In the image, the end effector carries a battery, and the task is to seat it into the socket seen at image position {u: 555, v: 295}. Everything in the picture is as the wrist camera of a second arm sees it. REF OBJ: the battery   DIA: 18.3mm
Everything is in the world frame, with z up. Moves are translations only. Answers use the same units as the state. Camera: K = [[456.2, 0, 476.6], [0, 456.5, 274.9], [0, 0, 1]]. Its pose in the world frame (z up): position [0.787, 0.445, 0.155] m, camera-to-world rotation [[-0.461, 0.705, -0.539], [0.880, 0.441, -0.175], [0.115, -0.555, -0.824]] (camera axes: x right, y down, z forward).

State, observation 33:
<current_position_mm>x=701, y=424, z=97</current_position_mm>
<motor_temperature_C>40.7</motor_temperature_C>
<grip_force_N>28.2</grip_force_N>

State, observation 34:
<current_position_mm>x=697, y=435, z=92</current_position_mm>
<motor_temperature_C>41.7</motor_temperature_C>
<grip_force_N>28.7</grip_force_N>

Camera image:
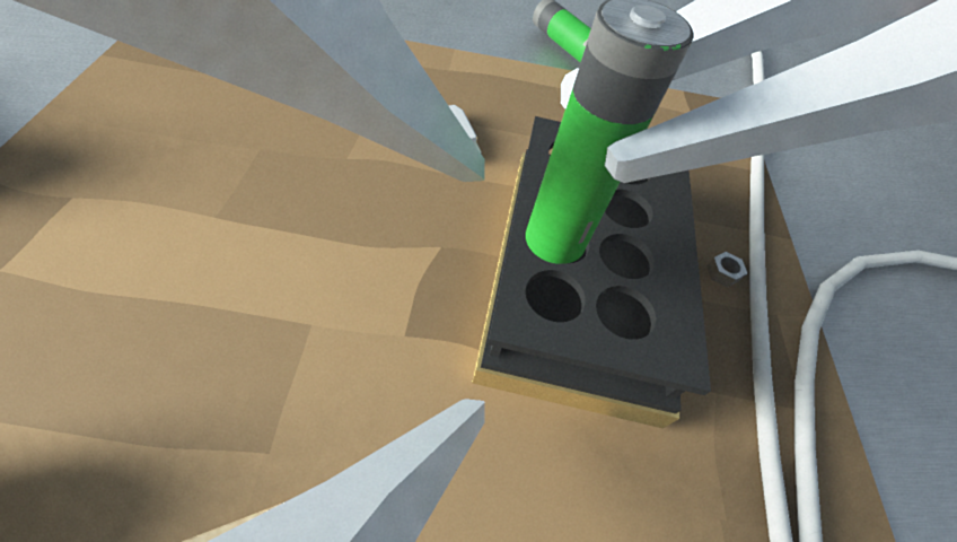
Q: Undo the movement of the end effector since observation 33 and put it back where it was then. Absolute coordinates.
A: x=701, y=424, z=97
